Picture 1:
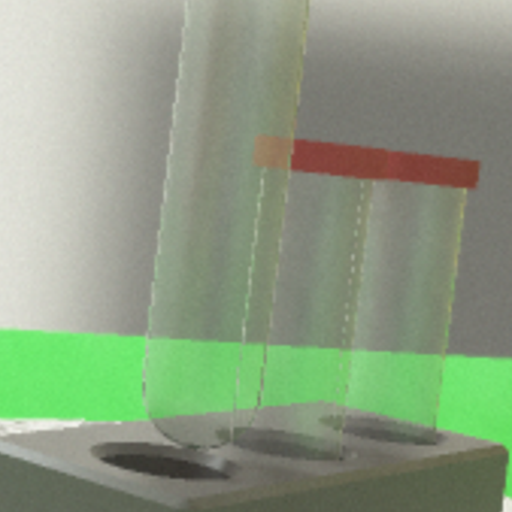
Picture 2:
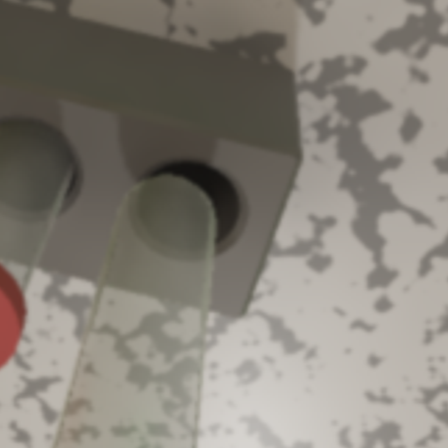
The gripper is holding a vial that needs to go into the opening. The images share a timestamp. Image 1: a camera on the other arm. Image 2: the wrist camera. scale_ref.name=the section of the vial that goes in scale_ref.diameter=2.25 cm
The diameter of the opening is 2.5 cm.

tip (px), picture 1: [194, 447]
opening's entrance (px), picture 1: [165, 460]
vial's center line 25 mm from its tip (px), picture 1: [210, 315]
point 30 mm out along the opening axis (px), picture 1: [184, 301]
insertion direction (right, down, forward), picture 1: [-0.11, 0.99, 0.04]
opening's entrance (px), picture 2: [187, 211]
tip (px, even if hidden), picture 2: [169, 202]
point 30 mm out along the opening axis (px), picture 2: [177, 279]
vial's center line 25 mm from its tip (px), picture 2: [159, 257]
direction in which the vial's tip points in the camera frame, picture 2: [0.15, -0.53, 0.83]
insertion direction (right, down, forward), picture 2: [0.15, -0.53, 0.83]
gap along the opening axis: 2.8 mm
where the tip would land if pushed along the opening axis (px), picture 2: [170, 196]
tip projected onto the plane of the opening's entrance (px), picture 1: [192, 461]
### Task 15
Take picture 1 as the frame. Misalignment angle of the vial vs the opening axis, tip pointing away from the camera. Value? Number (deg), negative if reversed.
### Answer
0
